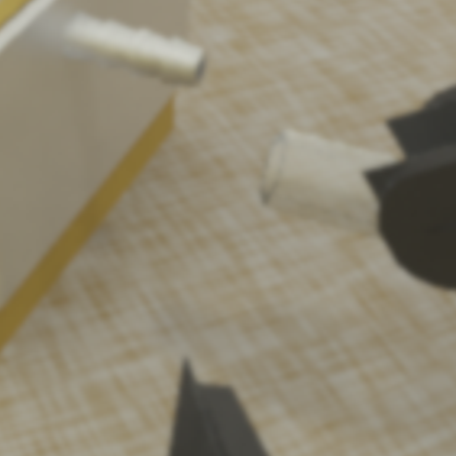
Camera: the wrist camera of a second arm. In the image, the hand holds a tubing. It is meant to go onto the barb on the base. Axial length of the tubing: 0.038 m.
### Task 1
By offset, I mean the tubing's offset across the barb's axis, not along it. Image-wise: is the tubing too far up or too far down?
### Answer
Too far down
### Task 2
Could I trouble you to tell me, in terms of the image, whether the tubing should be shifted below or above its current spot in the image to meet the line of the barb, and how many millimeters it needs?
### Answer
Above, 13.0 mm
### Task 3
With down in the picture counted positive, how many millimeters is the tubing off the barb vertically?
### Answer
13.0 mm
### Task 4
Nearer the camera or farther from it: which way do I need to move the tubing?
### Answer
Farther from it.
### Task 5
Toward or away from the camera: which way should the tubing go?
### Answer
Away from the camera
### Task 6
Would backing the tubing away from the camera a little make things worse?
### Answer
No
